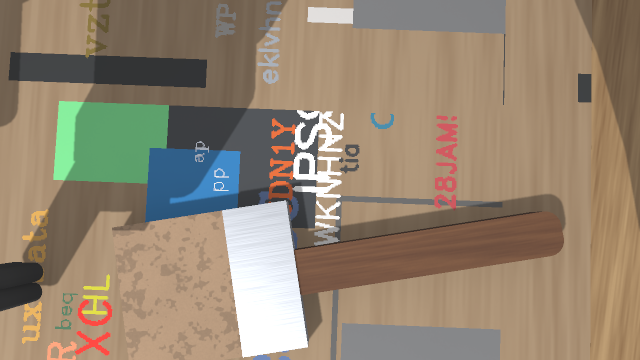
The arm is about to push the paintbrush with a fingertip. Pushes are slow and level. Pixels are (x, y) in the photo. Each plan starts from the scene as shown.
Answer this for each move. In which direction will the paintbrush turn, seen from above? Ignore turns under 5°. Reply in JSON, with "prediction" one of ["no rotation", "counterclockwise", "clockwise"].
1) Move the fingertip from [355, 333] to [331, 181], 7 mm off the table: {"prediction": "counterclockwise"}
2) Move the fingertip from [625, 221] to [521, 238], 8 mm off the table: {"prediction": "no rotation"}
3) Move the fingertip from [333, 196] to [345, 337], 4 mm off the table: {"prediction": "clockwise"}
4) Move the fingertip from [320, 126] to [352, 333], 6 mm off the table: {"prediction": "clockwise"}
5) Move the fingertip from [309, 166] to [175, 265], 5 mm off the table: {"prediction": "counterclockwise"}
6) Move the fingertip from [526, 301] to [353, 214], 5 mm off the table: {"prediction": "counterclockwise"}
